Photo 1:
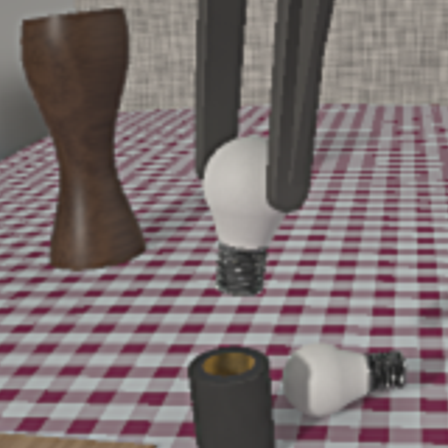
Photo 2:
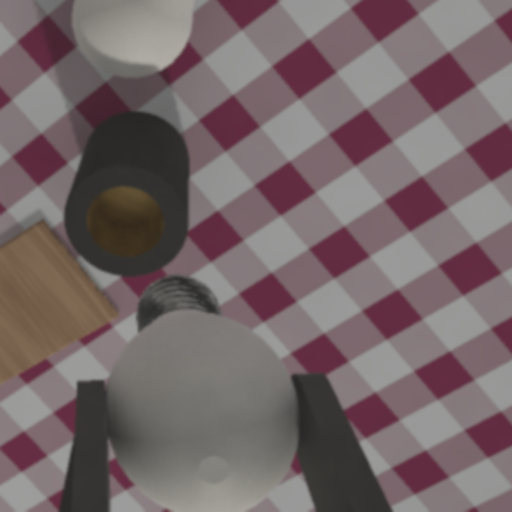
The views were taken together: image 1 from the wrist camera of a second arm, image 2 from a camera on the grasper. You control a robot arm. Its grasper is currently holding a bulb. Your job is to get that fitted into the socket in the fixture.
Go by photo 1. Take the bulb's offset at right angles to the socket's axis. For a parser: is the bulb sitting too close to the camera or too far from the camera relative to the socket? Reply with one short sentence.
It is too close to the camera.

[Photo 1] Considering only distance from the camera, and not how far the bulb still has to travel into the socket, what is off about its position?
It is too close to the camera

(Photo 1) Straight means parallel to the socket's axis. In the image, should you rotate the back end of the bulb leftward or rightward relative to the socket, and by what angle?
Leftward, 10°

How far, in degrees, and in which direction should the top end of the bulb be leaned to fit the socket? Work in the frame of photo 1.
10° to the left

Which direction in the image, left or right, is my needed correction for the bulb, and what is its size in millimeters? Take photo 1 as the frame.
Left, 4.7 mm

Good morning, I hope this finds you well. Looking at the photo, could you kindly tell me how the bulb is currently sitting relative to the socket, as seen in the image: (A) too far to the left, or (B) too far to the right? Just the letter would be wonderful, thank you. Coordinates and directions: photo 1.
B
